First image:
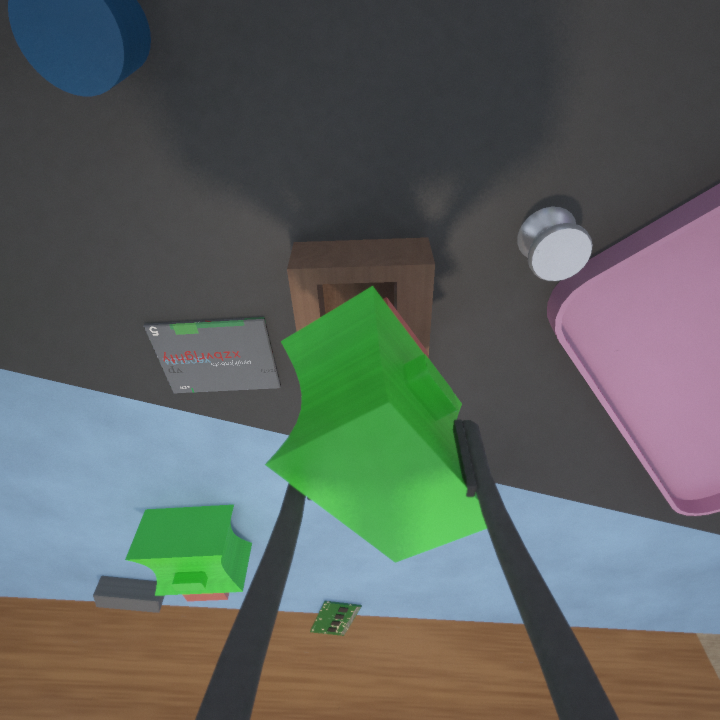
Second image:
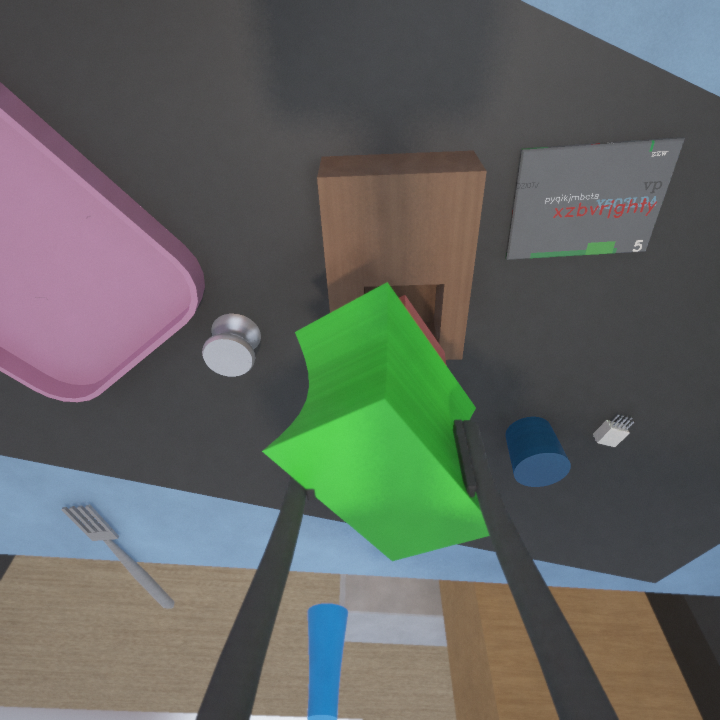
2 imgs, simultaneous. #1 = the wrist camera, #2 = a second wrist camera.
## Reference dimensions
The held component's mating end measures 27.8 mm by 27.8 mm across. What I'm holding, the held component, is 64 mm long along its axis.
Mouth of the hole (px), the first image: [358, 316]
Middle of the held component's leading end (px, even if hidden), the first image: [373, 341]
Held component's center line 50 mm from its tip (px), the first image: [387, 452]
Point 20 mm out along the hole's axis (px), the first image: [358, 349]
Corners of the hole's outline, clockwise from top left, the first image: [316, 284], [397, 281], [396, 345], [323, 347]
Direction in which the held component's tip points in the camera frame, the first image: [-0.05, -0.63, 0.77]
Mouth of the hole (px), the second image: [403, 318]
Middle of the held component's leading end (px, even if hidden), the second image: [390, 339]
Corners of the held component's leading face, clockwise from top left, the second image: [338, 328], [404, 295], [441, 348], [379, 377]
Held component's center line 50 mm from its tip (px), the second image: [389, 449]
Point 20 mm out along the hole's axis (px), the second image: [407, 351]
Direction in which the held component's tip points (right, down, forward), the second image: [0.06, -0.64, 0.77]
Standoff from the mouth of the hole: 14 mm
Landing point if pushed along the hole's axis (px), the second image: [388, 316]
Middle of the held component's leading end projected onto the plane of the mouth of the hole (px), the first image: [372, 318]
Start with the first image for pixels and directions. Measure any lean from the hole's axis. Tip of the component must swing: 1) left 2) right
2
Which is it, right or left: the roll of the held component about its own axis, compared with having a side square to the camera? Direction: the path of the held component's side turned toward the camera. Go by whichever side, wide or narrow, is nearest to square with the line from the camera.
Left
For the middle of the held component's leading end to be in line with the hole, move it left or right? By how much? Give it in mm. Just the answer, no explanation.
Left, 5 mm
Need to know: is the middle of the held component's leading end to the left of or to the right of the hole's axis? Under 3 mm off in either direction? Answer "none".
Right
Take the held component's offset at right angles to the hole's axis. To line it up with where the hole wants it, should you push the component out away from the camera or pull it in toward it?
Pull in
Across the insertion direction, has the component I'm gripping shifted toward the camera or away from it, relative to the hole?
It has shifted away from the camera.
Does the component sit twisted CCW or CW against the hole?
It sits twisted 31° CCW.
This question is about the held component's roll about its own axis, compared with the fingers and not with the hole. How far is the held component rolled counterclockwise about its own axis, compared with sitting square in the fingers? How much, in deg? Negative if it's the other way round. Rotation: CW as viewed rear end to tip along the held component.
31
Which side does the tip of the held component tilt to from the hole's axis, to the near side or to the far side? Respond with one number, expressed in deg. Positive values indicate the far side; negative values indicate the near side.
0
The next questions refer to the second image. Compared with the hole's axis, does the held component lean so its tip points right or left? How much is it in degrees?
Right, 3 deg
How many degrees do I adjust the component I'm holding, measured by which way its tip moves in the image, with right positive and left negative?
-3°
